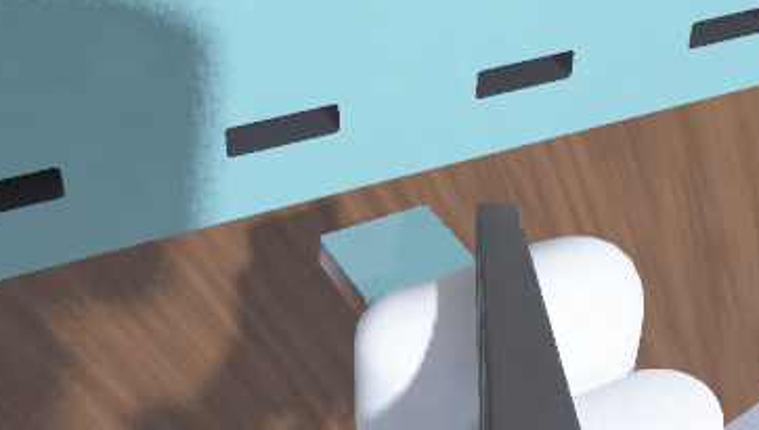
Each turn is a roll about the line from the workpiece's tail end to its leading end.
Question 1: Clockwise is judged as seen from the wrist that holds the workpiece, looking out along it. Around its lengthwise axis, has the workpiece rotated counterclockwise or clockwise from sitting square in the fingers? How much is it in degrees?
0.0°
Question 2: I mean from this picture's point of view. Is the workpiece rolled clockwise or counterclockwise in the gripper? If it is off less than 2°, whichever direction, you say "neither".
neither
